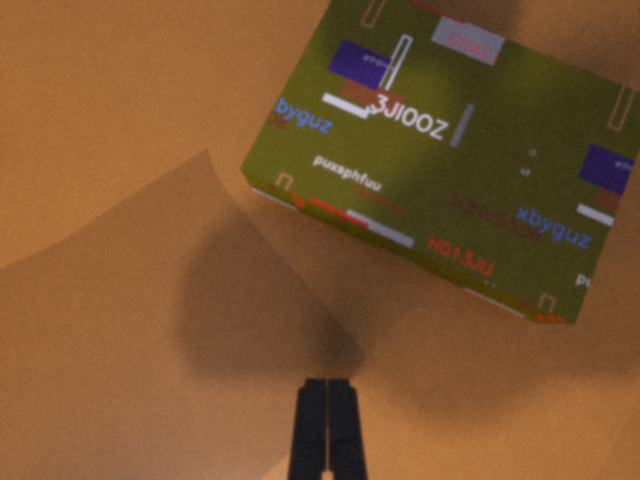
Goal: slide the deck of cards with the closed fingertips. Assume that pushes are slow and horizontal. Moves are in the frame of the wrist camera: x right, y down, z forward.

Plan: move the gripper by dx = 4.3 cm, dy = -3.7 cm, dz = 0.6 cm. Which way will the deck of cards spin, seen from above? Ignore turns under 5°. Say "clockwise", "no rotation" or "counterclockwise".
counterclockwise

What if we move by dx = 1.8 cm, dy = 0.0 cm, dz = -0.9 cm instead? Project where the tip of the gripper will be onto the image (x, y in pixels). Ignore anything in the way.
(406, 408)

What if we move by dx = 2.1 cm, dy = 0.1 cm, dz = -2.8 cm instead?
(449, 459)
